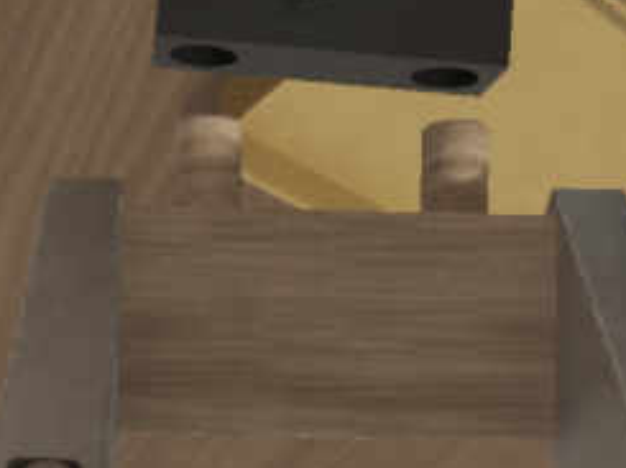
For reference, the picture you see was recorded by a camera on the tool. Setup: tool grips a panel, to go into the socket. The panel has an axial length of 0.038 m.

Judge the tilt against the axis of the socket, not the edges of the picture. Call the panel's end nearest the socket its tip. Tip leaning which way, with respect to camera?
Toward the camera.
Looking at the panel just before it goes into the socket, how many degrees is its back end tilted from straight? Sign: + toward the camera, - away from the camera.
-2.2°
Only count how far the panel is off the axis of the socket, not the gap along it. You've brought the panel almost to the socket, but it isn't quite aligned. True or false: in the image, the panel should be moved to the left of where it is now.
True
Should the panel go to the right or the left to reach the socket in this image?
The left
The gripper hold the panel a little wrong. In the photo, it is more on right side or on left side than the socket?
Right side
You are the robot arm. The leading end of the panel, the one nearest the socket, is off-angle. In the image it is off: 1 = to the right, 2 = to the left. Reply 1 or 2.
2
